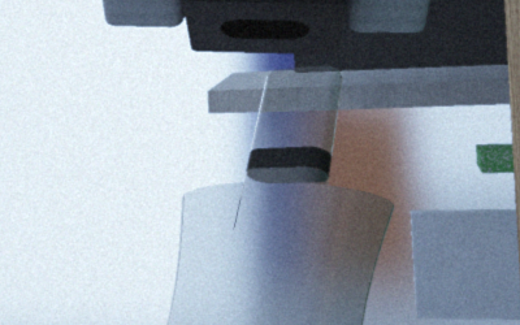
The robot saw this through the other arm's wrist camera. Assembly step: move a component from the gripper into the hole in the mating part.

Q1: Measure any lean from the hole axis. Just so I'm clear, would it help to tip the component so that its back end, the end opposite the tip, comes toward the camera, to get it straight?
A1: No
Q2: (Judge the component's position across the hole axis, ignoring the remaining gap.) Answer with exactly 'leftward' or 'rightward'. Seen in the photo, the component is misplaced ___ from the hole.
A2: rightward
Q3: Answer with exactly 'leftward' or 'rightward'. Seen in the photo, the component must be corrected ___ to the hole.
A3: leftward
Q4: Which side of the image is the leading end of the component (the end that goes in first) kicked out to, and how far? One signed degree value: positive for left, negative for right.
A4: -9.6°
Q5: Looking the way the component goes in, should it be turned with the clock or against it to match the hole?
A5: With it
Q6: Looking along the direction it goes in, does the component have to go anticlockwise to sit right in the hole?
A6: No
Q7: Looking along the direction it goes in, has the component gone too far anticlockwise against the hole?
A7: Yes
